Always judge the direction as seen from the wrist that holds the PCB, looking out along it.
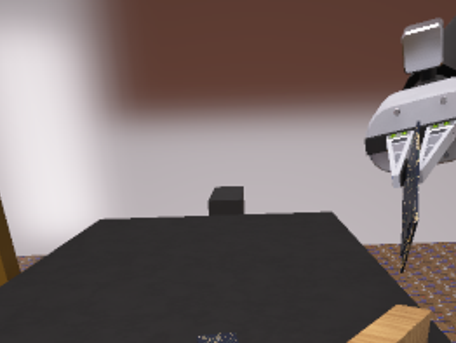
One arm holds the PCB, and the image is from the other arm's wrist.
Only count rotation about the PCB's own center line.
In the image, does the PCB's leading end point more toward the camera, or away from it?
Toward
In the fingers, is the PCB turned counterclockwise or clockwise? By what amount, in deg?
Counterclockwise, 16°
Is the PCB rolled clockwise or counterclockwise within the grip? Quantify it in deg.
Counterclockwise, 16°
